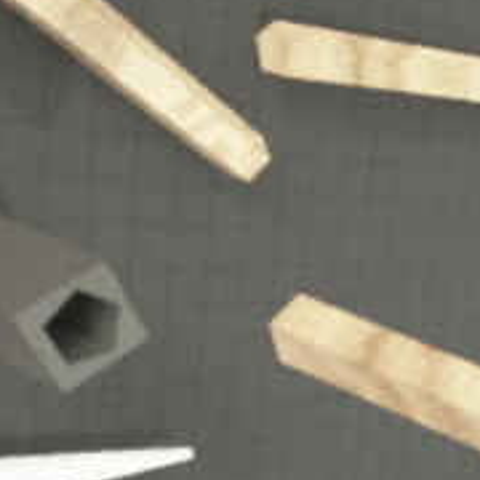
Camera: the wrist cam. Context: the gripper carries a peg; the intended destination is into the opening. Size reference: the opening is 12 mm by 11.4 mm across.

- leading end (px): [299, 329]
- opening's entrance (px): [84, 327]
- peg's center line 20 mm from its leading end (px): [398, 371]
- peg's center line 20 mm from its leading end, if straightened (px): [398, 371]
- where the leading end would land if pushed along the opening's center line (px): [166, 272]

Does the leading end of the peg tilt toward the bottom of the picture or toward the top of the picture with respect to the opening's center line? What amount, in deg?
0°

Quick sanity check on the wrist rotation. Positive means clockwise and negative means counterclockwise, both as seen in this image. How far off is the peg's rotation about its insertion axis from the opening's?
6°

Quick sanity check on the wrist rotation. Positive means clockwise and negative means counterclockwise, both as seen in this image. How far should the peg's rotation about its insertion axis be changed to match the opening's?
-6°

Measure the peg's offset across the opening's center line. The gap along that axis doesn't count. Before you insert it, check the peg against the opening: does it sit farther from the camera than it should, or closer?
Farther
